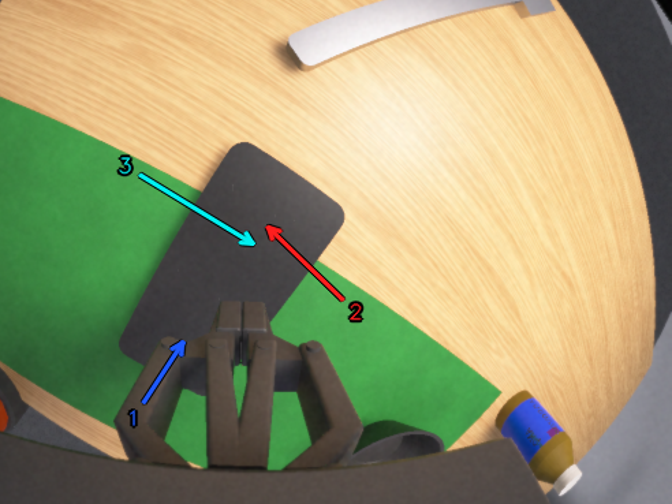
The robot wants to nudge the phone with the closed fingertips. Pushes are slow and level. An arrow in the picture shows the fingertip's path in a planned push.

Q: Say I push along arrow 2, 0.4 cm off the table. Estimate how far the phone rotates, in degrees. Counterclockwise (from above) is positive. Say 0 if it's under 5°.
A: 25
